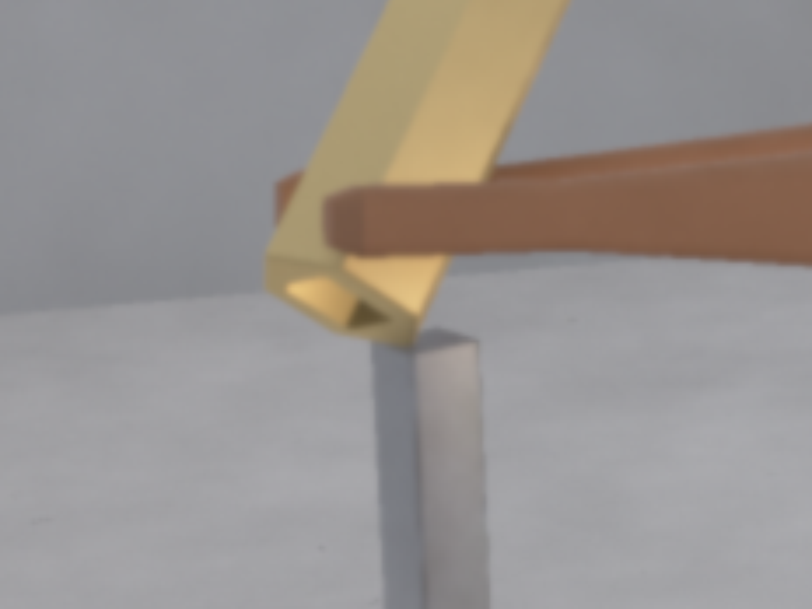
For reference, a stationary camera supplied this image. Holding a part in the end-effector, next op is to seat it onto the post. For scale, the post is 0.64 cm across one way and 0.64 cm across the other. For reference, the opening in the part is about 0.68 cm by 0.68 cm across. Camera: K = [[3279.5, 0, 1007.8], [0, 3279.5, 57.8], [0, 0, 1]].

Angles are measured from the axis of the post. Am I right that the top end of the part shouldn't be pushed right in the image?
Yes
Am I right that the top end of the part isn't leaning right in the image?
No
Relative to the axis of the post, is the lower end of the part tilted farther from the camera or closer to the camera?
Closer
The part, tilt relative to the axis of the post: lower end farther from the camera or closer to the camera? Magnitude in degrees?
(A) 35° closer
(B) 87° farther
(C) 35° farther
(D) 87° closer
A
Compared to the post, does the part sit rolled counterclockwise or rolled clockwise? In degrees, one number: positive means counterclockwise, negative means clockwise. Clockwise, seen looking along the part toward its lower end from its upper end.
-5
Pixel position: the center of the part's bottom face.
(338, 303)
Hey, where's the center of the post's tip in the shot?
(424, 341)
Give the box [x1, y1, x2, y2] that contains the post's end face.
[368, 326, 481, 355]
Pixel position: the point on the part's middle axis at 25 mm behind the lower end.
(464, 35)
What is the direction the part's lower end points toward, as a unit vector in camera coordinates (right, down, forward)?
[-0.31, 0.83, -0.46]
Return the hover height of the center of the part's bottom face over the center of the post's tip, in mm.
4.3 mm
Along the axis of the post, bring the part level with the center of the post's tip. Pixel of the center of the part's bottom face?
(340, 358)
